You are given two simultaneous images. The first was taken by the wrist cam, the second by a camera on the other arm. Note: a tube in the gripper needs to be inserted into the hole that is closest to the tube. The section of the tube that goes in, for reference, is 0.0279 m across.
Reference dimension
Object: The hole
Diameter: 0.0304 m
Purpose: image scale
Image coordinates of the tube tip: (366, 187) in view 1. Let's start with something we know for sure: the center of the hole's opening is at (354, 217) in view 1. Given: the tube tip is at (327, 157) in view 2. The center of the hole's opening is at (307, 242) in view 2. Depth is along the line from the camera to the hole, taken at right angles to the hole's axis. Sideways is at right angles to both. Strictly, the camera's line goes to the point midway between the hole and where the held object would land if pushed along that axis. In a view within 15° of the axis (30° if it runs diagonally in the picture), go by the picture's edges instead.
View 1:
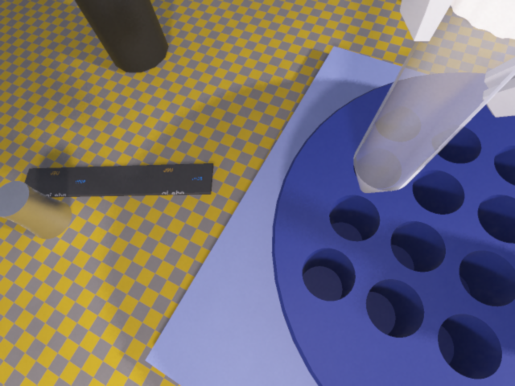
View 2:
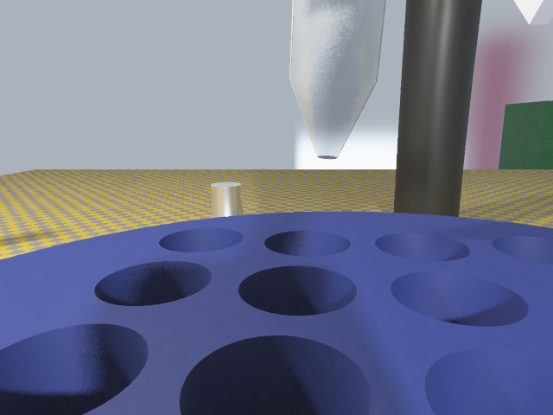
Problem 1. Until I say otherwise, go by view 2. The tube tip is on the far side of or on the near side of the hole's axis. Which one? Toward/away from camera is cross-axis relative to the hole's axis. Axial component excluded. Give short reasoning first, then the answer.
View 2: tip at (327, 157), hole at (307, 242)
View 1: tip at (366, 187), hole at (354, 217)
Let g be the gap along the axis, d the offset away from view 2's camera, and s the offset to the right in view 2
s ≈ 6.6 mm
In view 2 it looks 28.8 mm out along the axis: 0.95 g + 0.3 d - 0.01 s = 28.8
In view 1 it looks -1.8 mm across the axis (right is positive): -1.0 d - 0.08 s = -1.8
Solving: g = 30.0 mm, d = 1.3 mm
Final answer: far side

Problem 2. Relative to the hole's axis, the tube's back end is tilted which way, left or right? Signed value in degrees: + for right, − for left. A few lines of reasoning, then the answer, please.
Tip at (327, 157)
30 mm back along its center line: (334, 63)
If it were straight, that would be at (328, 64)
The difference has a component of 5.2 px right
At about 3.16 px/mm, that's 5.2 / 3.16 = 1.6 mm
Its back end leans asin(1.6 / 30) = 3° that way, so its tip points left
Final answer: 3

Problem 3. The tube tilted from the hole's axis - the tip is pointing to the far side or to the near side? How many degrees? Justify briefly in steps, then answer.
If it were straight, the tube would be seen about 85° from end-on
It's seen about 79° from end-on
Its back end leans 85 - 79 = 6° to the near side, so its tip points to the far side
Final answer: far side, 6°
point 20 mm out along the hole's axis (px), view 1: (360, 205)
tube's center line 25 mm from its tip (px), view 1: (383, 164)
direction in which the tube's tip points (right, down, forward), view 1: [-0.01, 0.41, 0.91]
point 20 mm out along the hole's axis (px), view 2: (307, 186)
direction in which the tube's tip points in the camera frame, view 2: [-0.03, 0.95, 0.31]
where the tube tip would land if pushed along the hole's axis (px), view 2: (325, 241)
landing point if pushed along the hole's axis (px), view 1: (356, 207)
